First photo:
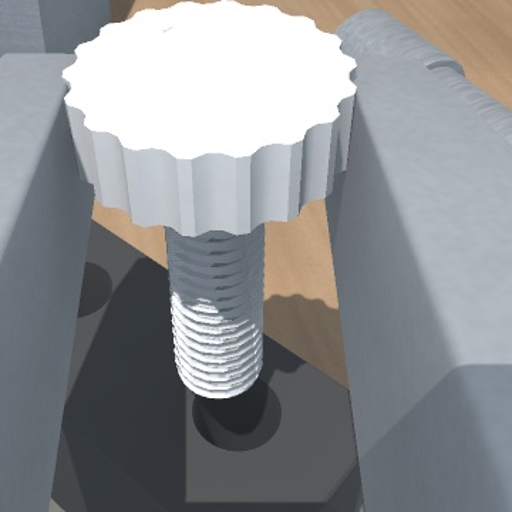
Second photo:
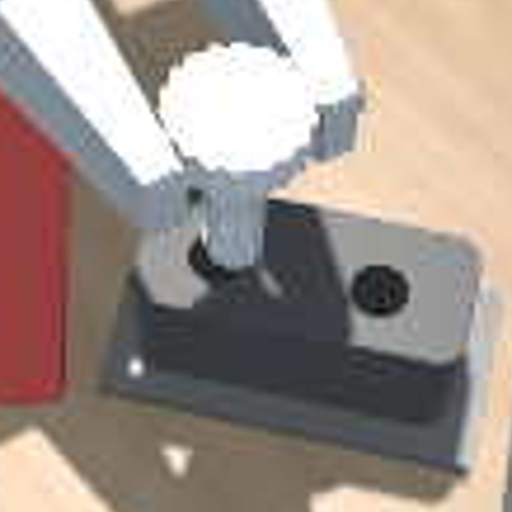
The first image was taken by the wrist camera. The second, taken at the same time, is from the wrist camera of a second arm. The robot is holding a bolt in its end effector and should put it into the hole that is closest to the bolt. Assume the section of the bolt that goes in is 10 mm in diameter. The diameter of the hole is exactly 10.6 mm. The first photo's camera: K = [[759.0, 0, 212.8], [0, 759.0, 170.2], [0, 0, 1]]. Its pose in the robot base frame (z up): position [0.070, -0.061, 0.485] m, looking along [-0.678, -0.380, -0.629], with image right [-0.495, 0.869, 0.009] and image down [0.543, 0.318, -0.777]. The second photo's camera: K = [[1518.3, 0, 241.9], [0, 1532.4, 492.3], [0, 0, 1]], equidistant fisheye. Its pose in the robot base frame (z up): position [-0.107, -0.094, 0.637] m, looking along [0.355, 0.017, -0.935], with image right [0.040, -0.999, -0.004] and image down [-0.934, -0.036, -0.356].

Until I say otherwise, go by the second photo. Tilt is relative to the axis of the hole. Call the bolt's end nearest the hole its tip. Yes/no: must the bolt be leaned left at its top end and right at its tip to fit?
yes
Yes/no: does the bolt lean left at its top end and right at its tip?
no
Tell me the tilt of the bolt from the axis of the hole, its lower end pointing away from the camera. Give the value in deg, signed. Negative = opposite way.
-1
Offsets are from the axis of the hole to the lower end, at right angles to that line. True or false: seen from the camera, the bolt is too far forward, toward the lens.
True
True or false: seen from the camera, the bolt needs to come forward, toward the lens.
False
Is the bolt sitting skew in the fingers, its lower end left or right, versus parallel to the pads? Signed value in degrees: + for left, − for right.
+2
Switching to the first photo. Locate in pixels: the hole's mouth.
(236, 410)
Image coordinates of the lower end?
(219, 363)
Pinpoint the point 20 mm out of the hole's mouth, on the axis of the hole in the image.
(242, 295)
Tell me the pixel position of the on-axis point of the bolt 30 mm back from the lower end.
(212, 160)
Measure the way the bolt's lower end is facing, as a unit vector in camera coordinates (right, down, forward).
[0.02, 0.77, 0.64]
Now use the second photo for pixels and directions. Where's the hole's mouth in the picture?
(217, 256)
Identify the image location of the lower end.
(234, 245)
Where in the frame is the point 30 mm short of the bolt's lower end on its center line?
(237, 143)
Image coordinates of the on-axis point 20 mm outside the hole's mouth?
(215, 195)
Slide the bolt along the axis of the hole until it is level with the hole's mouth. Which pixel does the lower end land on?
(234, 261)
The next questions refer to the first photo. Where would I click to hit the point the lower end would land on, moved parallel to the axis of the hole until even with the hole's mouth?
(218, 393)
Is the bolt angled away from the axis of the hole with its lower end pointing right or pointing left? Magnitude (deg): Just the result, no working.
right, 2 degrees
